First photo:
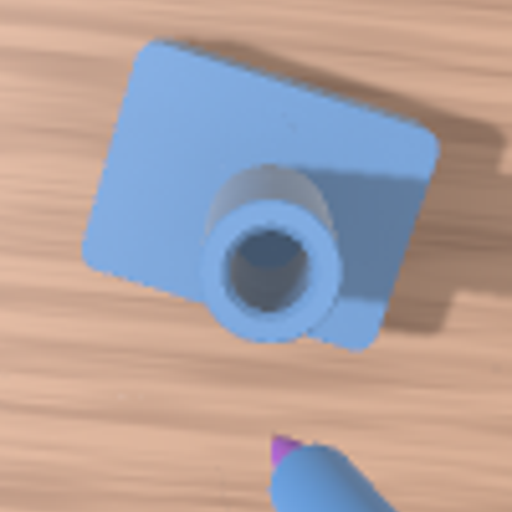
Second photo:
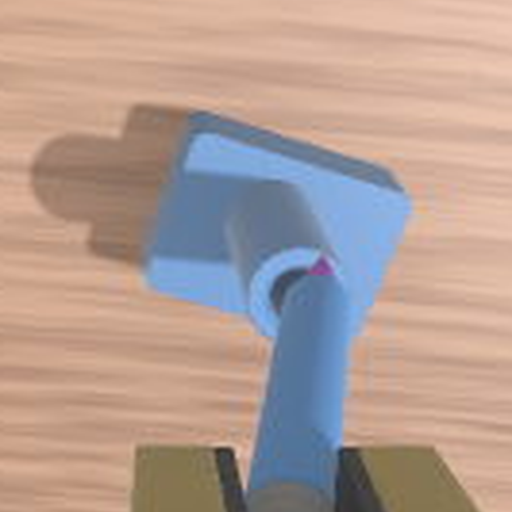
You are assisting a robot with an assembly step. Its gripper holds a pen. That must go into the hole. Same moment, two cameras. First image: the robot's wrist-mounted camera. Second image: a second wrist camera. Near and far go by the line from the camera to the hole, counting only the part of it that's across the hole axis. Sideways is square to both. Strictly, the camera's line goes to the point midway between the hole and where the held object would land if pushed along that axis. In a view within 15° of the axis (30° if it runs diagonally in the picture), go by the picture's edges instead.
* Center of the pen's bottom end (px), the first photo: [274, 437]
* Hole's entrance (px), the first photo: [270, 272]
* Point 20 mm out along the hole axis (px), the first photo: [271, 296]
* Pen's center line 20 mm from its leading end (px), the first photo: [305, 476]
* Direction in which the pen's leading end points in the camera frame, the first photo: [-0.18, -0.30, 0.94]
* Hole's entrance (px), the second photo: [299, 298]
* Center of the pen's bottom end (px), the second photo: [323, 257]
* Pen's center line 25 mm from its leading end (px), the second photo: [316, 306]
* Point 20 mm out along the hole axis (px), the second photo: [313, 336]
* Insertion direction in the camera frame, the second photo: [0.00, -0.43, 0.91]
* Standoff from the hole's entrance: 27.3 mm
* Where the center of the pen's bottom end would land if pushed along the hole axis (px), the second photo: [302, 211]
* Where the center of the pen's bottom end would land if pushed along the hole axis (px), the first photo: [272, 393]
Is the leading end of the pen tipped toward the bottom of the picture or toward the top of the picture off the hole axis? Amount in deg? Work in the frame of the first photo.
0°
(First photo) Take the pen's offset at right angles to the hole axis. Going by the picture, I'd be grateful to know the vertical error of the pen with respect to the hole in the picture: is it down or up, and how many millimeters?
Down, 17.7 mm
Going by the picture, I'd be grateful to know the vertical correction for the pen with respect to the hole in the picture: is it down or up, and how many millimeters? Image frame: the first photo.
Up, 17.7 mm
